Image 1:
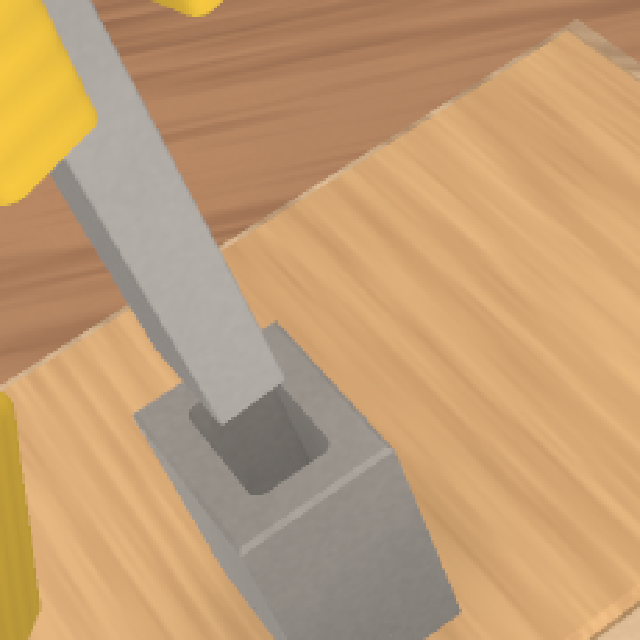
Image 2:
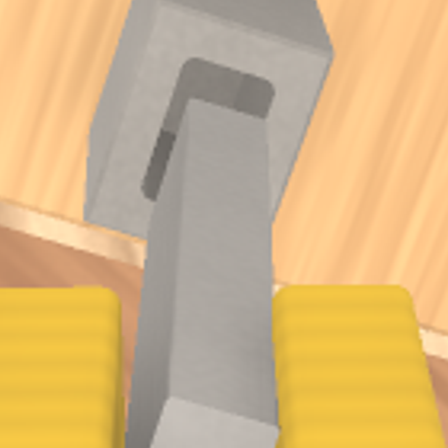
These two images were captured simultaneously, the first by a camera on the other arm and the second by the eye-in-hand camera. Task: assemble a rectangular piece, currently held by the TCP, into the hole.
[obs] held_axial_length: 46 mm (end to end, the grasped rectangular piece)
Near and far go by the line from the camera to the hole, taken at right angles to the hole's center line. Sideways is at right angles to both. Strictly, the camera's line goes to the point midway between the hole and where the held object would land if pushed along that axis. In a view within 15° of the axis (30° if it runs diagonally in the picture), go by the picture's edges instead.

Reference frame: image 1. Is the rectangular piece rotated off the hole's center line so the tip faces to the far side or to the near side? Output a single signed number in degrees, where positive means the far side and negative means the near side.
3
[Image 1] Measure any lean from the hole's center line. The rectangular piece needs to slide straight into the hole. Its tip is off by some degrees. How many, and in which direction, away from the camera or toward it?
3 degrees, away from the camera.
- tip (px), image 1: (218, 362)
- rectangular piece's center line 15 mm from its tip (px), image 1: (143, 227)
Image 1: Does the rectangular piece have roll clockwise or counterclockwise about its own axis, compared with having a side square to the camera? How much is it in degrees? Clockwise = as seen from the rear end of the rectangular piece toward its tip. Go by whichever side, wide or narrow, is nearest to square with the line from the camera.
9 degrees counterclockwise
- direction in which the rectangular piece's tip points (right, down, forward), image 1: [0.21, 0.60, 0.77]
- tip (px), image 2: (207, 174)
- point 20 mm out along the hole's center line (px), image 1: (166, 248)
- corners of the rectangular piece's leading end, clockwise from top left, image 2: (189, 96), (268, 120), (224, 249), (147, 226)
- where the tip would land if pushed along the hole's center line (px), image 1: (253, 430)
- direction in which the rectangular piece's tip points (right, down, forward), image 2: [0.02, -0.37, 0.93]
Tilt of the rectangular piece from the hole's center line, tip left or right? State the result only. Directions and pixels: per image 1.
right
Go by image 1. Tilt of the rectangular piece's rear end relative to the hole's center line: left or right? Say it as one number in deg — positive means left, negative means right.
2
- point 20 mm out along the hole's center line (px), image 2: (218, 234)
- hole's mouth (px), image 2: (207, 140)
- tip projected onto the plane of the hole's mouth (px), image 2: (203, 138)
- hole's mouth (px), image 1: (257, 428)
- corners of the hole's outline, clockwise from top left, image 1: (183, 412), (260, 361), (334, 446), (254, 500)
